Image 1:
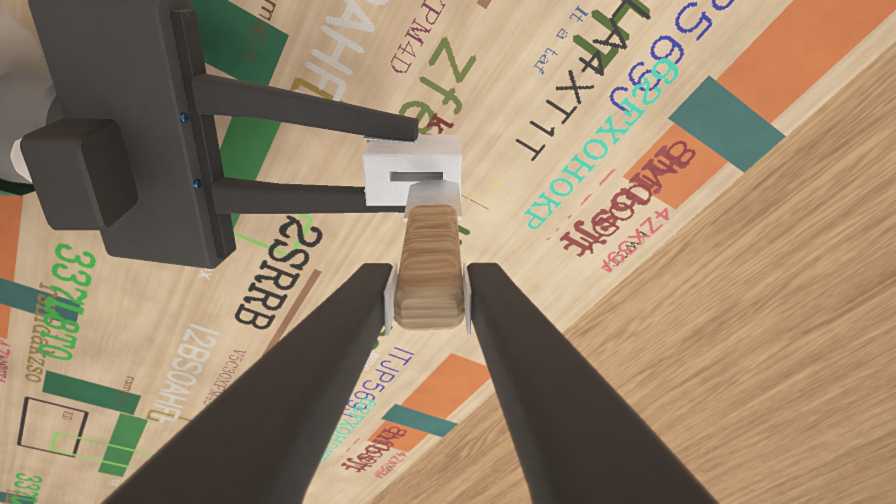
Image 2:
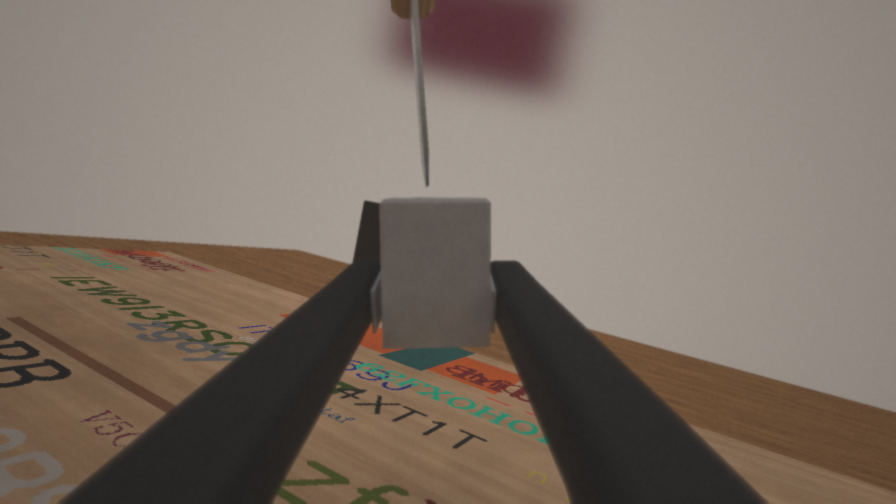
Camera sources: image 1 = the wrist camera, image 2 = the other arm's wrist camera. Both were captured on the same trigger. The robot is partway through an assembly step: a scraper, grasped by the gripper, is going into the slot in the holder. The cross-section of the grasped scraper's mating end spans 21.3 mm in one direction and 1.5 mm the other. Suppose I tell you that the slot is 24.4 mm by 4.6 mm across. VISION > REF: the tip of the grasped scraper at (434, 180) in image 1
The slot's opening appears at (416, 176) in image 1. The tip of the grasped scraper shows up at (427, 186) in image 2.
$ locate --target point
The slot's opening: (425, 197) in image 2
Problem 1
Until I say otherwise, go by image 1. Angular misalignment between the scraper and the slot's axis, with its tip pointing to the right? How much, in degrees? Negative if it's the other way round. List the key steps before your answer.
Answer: Tip at (434, 180)
50 mm back along its center line: (432, 220)
If it were straight, that would be at (428, 228)
The difference has a component of 2.6 px to the right
At about 2.77 px/mm, that's 2.6 / 2.77 = 0.9 mm
Its tail end leans asin(0.9 / 50) = 1° that way, so its tip points to the left
Final answer: -1

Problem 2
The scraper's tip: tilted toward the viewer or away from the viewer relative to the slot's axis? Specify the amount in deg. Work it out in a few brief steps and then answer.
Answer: Tip at (434, 180)
50 mm back along its center line: (432, 220)
If it were straight, that would be at (428, 228)
The difference has a component of 8.5 px toward the viewer
At about 2.51 px/mm, that's 8.5 / 2.51 = 3.4 mm
Its tail end leans asin(3.4 / 50) = 4° that way, so its tip points away from the viewer
Final answer: 4° away
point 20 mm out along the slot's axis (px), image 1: (412, 193)
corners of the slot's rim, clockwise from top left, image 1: (389, 171), (442, 172), (443, 181), (389, 181)
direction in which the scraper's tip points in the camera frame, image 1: [-0.01, -0.41, 0.91]
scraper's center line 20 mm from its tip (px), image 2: (421, 115)
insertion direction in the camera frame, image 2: [0.01, 0.99, 0.12]
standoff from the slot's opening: 3.1 mm
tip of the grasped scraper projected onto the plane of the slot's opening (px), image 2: (427, 197)
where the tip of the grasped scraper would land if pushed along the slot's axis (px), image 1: (434, 178)

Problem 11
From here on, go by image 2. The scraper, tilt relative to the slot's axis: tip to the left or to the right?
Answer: right

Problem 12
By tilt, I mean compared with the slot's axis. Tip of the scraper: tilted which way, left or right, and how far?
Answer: 4° to the right
